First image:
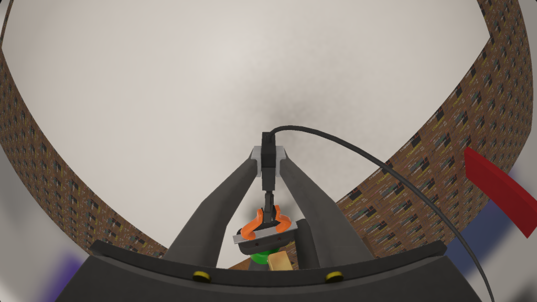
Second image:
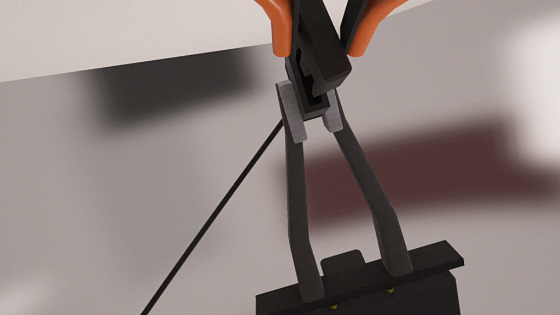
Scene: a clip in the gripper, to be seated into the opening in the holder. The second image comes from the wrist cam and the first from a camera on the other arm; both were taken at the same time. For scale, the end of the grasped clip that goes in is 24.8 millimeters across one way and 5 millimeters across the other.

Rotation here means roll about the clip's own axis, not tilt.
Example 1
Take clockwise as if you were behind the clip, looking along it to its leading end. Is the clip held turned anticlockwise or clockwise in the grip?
Anticlockwise

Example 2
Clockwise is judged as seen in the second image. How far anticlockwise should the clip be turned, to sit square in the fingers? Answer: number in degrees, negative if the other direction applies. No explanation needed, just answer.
-24

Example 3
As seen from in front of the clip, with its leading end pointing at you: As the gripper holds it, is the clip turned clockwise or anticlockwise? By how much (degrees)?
Clockwise, 24°

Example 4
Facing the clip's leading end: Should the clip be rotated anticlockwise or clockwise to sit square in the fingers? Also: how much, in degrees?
Anticlockwise, 24°
